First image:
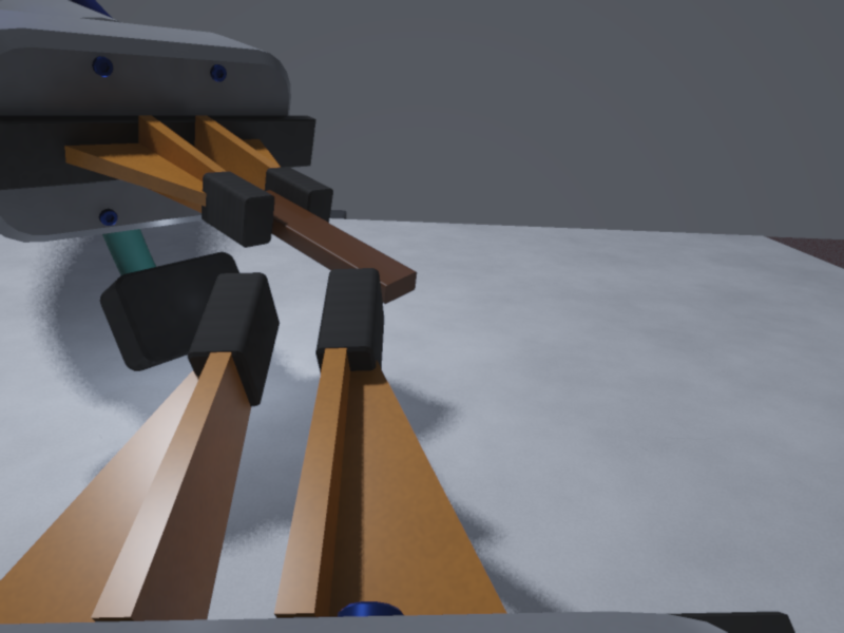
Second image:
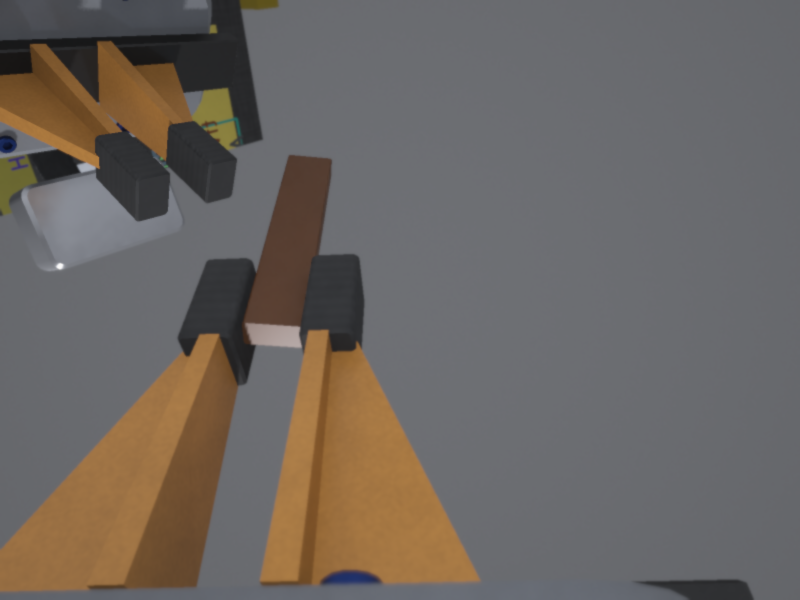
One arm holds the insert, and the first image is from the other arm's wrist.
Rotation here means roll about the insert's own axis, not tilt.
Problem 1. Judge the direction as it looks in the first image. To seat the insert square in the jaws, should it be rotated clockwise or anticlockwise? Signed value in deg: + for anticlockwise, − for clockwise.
-9
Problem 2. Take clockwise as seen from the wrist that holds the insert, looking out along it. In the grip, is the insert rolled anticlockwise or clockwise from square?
clockwise
